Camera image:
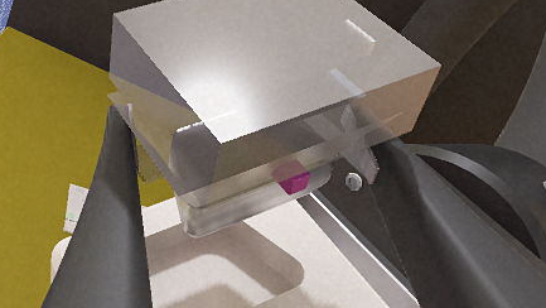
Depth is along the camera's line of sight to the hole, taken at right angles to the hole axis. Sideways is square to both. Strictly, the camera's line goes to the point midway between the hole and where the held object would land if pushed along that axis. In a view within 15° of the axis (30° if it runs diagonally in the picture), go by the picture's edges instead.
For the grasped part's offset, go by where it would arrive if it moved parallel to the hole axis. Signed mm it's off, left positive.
-1.6 mm
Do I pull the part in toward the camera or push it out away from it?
Pull it in toward the camera, 9.7 mm.
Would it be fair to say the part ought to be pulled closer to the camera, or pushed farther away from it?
pulled
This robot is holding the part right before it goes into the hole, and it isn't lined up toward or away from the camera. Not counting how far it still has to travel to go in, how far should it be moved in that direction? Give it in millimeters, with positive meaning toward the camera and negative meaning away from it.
+9.7 mm
